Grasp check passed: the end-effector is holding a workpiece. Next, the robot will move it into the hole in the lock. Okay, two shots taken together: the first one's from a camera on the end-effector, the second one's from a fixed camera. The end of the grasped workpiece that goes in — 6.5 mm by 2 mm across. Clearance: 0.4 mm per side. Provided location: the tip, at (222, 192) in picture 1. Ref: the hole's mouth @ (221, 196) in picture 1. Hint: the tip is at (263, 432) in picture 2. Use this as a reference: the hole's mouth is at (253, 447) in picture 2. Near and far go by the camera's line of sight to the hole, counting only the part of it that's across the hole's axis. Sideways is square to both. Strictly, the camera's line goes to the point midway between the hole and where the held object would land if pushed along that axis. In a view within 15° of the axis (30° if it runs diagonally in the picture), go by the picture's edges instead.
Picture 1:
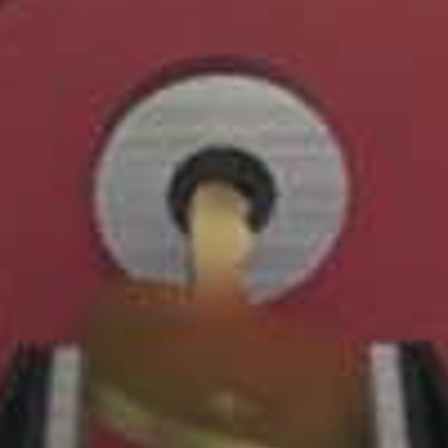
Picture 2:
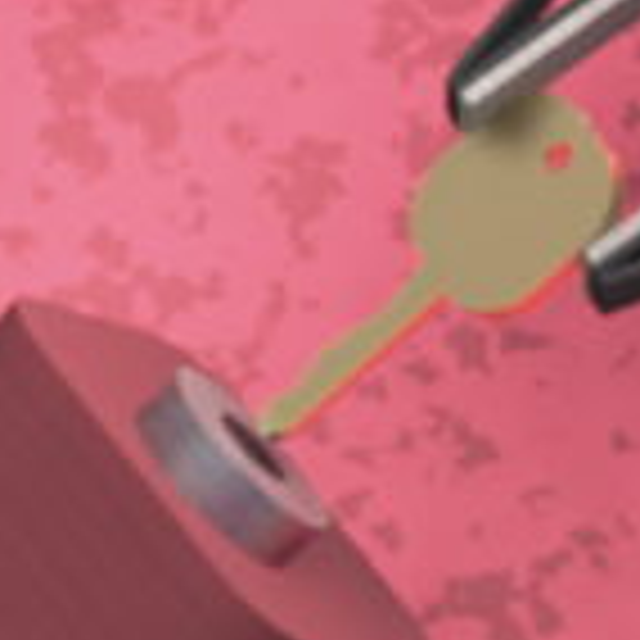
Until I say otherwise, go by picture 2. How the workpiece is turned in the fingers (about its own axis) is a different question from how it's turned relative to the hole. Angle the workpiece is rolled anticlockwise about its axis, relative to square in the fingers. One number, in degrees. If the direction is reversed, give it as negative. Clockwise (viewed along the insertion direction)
-19
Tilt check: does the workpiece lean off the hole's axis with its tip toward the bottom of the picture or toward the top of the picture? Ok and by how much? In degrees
Up, 3 degrees
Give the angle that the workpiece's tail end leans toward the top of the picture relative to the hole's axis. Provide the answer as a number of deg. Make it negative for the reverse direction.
-3
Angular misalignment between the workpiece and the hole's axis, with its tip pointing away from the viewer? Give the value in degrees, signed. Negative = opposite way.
1
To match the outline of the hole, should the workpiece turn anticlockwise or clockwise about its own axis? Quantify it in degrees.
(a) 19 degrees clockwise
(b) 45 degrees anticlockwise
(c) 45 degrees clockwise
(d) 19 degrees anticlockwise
d
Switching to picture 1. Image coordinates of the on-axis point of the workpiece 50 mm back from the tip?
(224, 422)
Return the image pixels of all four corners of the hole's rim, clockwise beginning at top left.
(189, 186), (253, 184), (253, 207), (190, 208)
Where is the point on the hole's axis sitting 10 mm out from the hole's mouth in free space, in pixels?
(226, 232)
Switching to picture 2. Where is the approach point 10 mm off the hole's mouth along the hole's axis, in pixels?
(308, 393)
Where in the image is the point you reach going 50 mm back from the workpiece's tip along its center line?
(564, 162)
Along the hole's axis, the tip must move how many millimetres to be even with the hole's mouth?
2.6 mm
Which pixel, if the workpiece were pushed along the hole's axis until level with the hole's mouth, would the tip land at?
(249, 446)
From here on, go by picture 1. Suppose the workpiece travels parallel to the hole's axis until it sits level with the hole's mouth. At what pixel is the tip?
(221, 183)
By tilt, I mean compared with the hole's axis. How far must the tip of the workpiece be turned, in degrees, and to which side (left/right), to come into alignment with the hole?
3 degrees, left
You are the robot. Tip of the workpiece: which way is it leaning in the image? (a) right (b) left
a
